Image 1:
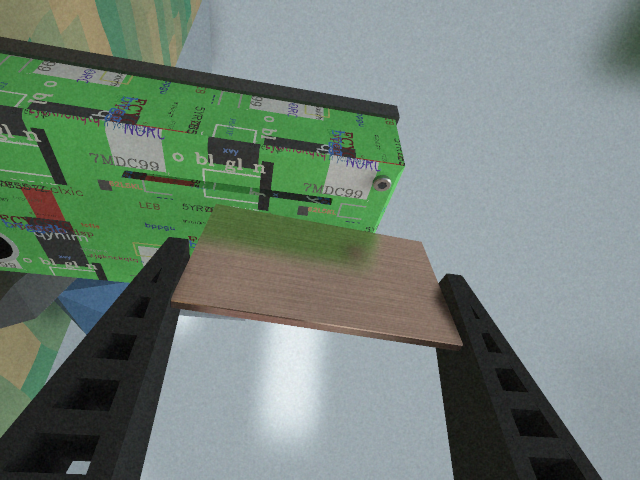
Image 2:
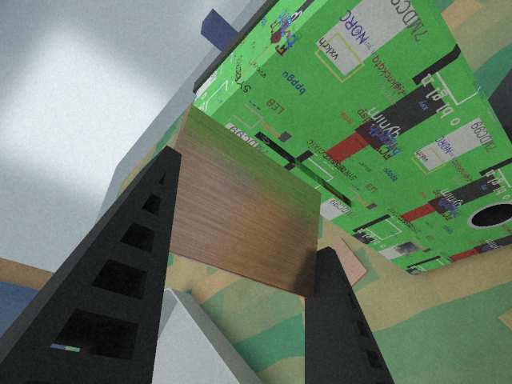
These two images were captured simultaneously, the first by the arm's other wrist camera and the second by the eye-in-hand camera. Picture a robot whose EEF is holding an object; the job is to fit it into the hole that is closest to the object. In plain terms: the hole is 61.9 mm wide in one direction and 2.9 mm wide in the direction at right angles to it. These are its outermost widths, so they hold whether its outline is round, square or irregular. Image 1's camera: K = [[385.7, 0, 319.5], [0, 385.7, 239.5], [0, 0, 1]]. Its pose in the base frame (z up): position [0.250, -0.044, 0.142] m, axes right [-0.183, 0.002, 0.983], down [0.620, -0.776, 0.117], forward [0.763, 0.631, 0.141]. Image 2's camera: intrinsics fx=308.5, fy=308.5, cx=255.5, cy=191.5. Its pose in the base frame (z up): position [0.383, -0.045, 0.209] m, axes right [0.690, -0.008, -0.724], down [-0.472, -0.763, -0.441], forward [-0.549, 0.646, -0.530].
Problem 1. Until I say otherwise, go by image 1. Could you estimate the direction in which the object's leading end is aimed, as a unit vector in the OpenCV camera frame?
[0.00, -0.55, 0.84]
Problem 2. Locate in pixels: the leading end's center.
(321, 226)
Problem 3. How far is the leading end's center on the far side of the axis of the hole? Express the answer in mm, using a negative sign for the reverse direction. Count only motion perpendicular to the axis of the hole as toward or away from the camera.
+1.4
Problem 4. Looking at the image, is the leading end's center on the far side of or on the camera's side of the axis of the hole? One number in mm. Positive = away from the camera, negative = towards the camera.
+1.4
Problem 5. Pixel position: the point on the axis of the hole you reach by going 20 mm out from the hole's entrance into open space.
(218, 239)
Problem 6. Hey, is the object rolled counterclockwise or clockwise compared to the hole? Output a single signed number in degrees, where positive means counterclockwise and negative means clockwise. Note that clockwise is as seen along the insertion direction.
-2
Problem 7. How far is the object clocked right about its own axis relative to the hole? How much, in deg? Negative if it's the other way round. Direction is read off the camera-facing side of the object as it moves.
+2
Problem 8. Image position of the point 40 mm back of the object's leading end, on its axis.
(322, 326)
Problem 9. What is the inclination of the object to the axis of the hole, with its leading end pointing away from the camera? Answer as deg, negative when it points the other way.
+17
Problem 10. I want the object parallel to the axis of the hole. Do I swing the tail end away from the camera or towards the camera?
away
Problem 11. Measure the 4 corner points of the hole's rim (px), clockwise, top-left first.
(119, 169), (333, 198), (331, 205), (121, 177)
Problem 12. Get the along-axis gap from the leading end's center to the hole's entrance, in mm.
9.9 mm
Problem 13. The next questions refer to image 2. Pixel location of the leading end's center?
(265, 156)
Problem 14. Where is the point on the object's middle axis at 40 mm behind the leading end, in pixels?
(244, 277)
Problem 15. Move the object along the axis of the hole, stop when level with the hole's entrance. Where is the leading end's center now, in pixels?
(265, 137)
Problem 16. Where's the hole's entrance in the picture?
(312, 175)
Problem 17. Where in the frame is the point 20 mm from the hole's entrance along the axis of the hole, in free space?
(318, 215)
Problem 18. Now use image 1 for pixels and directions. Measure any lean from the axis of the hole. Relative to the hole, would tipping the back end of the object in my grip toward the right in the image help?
Yes
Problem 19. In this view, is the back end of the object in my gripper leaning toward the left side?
Yes
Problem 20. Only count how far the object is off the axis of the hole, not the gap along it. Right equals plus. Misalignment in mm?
27.7 mm
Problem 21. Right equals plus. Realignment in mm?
-27.7 mm
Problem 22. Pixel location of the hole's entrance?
(230, 188)
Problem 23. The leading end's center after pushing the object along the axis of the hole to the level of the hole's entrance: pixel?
(321, 202)
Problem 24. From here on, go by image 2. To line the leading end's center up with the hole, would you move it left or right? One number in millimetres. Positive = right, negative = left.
+16.2
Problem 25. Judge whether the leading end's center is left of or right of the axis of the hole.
left
